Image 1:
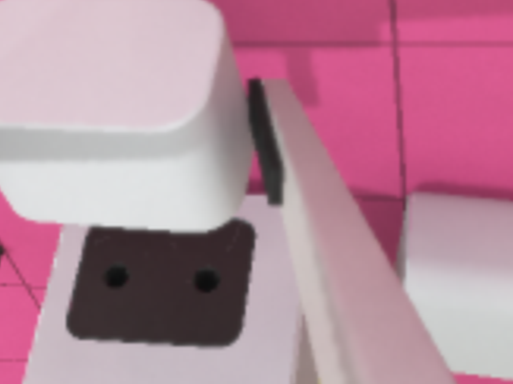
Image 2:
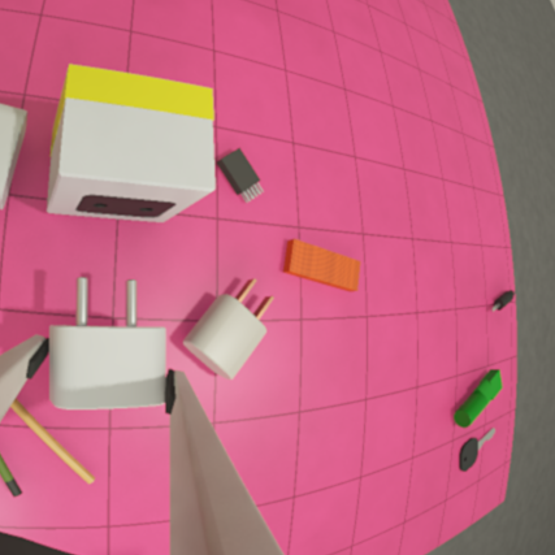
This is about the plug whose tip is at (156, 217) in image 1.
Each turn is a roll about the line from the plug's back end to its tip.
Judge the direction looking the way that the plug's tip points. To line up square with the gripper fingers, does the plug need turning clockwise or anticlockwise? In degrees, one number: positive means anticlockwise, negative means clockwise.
+17
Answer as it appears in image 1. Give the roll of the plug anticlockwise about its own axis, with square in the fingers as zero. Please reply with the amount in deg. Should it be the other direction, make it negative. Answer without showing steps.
-17
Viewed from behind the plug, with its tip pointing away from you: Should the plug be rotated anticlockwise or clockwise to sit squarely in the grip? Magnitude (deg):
17° anticlockwise
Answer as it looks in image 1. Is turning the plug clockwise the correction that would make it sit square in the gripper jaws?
No
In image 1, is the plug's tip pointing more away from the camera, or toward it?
Away
